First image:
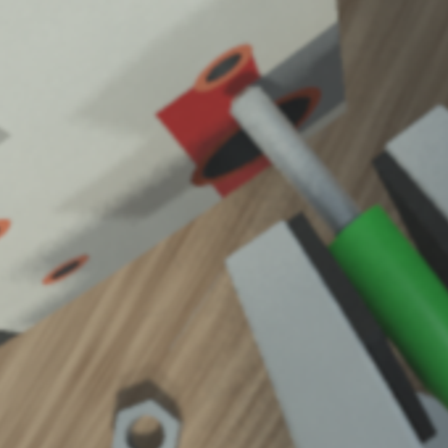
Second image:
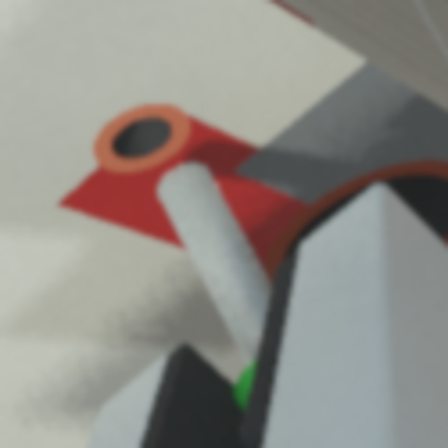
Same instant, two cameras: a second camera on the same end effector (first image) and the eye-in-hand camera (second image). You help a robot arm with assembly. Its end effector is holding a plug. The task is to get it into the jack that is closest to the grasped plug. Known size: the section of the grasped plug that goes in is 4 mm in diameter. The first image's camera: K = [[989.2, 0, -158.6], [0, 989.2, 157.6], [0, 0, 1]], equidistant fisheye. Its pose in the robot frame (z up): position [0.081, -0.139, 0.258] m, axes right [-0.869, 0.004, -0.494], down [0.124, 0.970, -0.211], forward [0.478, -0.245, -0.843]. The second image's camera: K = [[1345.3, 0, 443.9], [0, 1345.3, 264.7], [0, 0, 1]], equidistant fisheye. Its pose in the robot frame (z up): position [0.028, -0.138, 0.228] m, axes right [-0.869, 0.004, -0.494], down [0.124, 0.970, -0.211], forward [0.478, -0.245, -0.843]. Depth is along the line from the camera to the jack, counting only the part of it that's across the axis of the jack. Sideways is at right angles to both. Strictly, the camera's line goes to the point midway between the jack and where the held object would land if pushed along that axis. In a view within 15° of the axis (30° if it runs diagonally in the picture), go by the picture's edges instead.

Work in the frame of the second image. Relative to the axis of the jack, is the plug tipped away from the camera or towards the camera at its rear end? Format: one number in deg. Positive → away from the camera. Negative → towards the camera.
-2
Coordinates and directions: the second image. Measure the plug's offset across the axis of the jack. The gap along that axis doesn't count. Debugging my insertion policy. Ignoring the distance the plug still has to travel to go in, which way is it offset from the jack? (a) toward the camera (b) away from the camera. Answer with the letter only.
b
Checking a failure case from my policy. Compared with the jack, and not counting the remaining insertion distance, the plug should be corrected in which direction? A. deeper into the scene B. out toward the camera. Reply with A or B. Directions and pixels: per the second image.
B
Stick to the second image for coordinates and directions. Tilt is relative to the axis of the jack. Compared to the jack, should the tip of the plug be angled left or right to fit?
Right.
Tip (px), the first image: (241, 96)
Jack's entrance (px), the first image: (223, 67)
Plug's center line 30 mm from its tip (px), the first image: (423, 323)
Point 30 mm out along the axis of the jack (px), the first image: (389, 314)
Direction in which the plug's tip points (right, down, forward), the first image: [-0.49, -0.74, 0.46]
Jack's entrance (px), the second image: (142, 138)
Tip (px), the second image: (180, 177)
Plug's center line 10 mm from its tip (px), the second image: (235, 280)
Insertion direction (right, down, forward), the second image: [-0.41, -0.80, 0.44]
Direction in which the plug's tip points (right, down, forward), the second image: [-0.49, -0.74, 0.46]
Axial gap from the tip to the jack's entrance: 2.7 mm
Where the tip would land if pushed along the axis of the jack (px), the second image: (169, 149)
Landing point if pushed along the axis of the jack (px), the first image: (227, 76)
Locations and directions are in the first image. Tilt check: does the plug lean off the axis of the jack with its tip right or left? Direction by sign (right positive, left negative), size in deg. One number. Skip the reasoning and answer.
-5
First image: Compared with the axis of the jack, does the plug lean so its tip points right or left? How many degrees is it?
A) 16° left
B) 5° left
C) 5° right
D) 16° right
B
